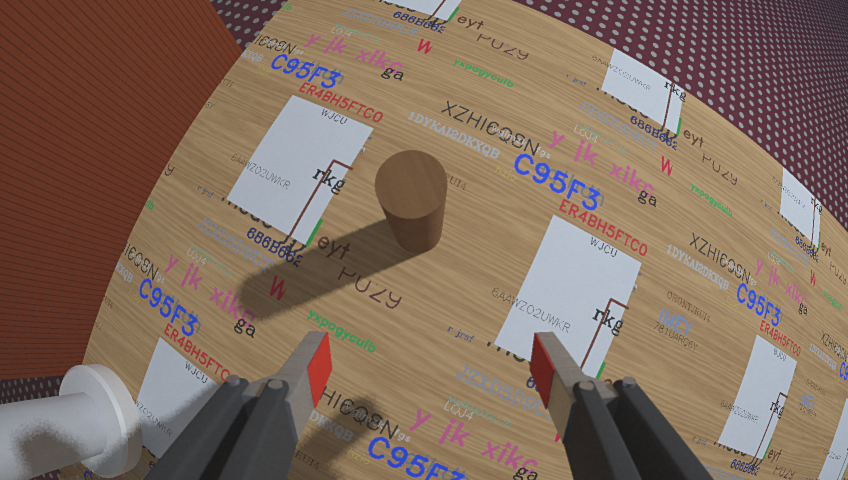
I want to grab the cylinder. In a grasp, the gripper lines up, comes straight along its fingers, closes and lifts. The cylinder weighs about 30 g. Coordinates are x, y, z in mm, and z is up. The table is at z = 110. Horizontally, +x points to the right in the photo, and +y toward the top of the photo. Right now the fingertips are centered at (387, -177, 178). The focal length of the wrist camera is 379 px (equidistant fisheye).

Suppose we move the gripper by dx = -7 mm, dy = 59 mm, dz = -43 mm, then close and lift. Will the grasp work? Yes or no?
Yes
